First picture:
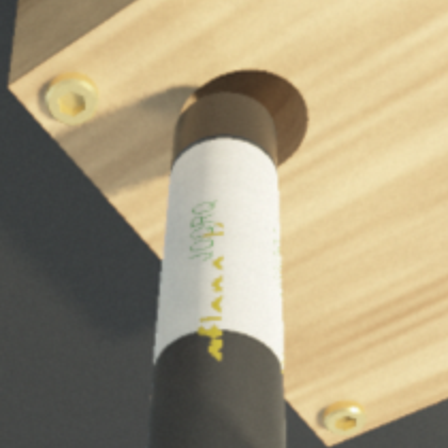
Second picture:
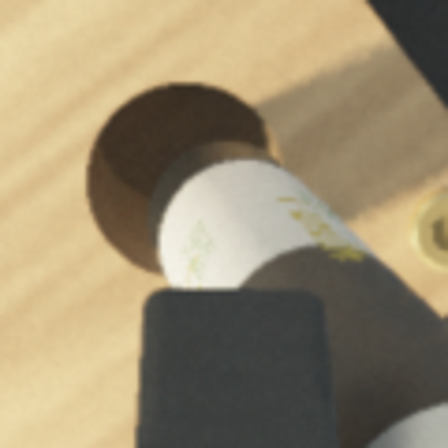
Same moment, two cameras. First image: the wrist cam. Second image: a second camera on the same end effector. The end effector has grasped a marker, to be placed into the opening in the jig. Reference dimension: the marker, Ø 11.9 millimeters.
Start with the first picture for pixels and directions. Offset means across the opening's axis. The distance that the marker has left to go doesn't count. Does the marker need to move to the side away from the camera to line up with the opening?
Yes

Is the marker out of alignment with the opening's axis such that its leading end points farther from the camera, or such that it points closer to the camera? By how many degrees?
Farther, 2°
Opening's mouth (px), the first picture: (243, 126)
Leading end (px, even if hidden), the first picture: (224, 132)
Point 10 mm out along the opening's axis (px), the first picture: (250, 174)
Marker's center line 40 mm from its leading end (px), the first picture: (217, 370)
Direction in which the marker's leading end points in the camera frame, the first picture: [0.13, -0.69, 0.71]
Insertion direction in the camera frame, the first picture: [0.04, -0.70, 0.71]
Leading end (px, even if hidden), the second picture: (223, 216)
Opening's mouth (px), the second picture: (185, 180)
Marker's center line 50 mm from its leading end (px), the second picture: (354, 392)
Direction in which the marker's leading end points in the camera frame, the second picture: [-0.11, -0.11, 0.99]
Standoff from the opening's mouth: 4.6 mm
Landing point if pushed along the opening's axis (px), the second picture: (221, 206)
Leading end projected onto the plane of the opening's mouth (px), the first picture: (221, 111)

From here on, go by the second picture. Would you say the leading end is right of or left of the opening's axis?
Right

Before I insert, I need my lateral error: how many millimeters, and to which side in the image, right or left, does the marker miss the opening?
2.8 mm, right

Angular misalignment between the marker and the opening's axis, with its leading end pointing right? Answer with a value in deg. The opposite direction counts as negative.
-5

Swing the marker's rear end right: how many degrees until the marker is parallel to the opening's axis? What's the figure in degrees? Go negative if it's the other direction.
-5
